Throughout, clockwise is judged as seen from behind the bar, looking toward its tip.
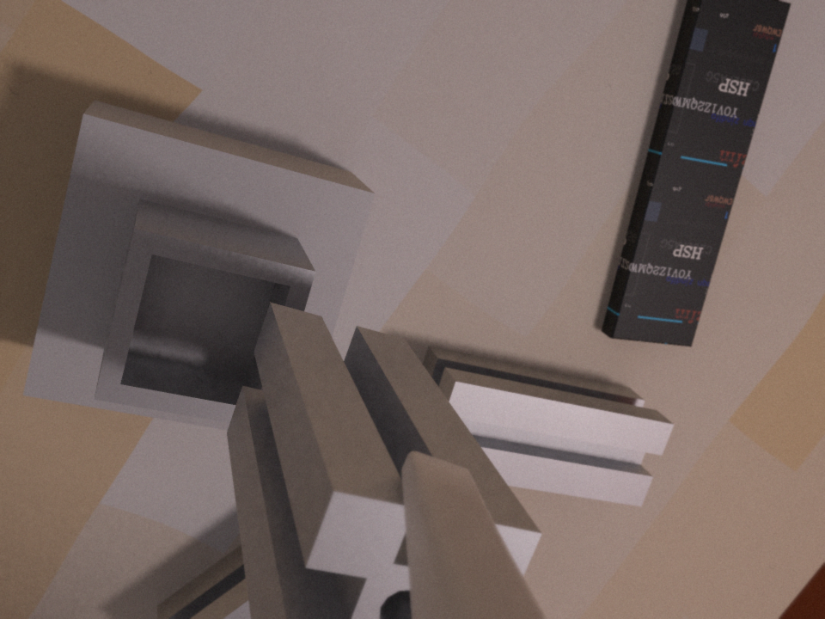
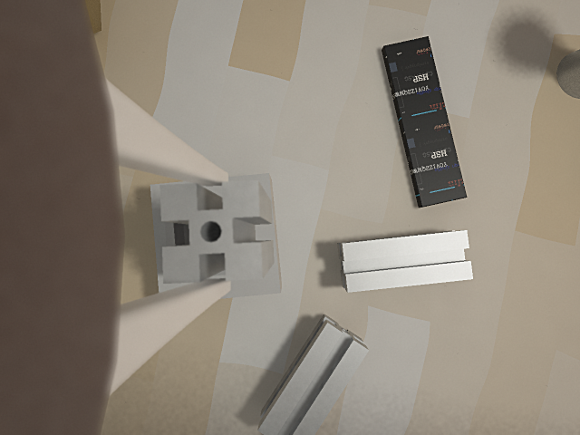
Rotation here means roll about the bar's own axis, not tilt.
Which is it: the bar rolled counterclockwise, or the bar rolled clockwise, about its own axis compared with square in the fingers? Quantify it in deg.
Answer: 1° counterclockwise
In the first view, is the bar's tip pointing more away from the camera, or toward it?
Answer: away
